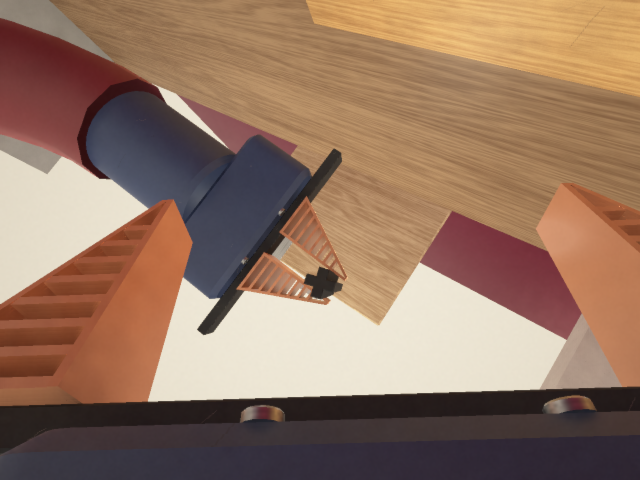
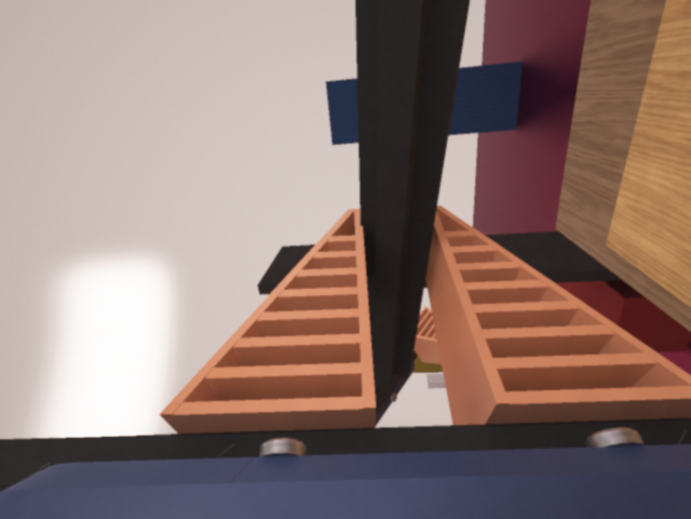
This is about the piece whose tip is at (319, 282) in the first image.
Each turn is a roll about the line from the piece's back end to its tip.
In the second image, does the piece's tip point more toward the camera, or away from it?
away
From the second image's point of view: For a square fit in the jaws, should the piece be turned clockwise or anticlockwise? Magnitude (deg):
20° anticlockwise
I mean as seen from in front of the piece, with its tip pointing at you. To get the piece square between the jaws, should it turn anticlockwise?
no
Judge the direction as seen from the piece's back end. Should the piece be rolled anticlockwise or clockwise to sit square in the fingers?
anticlockwise
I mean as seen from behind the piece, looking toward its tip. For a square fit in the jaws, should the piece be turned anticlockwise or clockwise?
anticlockwise
